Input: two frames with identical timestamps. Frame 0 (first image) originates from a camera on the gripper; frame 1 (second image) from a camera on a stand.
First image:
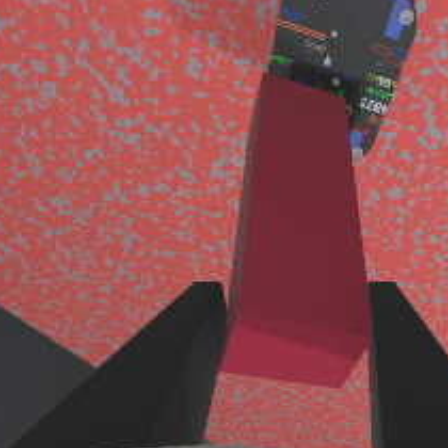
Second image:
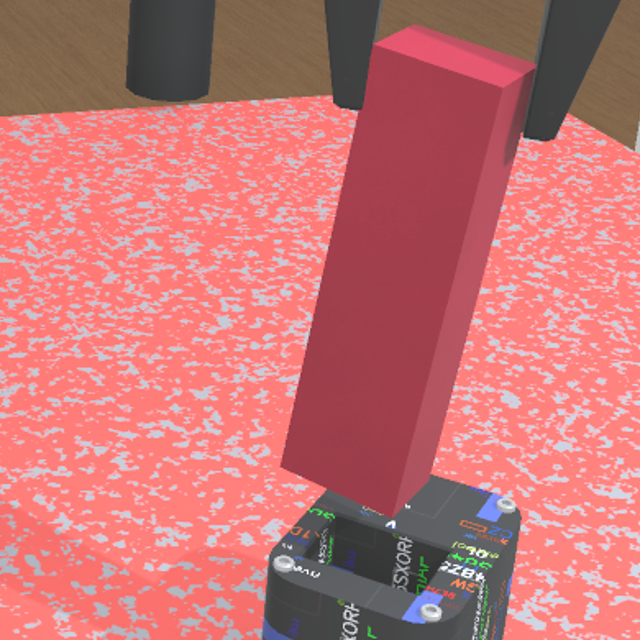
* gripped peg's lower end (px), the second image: (354,473)
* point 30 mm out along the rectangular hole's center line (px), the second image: (389,443)
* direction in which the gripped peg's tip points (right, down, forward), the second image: [-0.16, 0.89, 0.43]
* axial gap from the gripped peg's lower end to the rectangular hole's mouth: 19.0 mm
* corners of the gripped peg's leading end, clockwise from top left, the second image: (279,467), (320,431), (429,480), (391,518)

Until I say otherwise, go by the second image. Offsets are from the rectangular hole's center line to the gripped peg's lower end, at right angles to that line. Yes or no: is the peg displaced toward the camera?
No

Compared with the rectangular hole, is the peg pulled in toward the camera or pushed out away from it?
Pushed out
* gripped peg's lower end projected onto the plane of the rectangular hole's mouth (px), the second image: (347,541)

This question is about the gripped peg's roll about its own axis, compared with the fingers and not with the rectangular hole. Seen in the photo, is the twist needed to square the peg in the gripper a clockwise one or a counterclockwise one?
It's a counterclockwise twist.
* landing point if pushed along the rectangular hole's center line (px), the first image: (302,89)

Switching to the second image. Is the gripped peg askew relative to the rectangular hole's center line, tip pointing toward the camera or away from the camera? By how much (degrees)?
away, 2 degrees

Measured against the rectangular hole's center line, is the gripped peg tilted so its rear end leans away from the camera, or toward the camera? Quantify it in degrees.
toward, 2 degrees
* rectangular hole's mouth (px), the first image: (321,97)
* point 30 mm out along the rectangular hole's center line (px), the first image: (314,136)
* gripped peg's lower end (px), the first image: (296,113)
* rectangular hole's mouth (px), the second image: (376,552)
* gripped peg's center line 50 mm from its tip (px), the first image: (295,197)

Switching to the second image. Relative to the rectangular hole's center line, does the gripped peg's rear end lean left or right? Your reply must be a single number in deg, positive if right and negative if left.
6
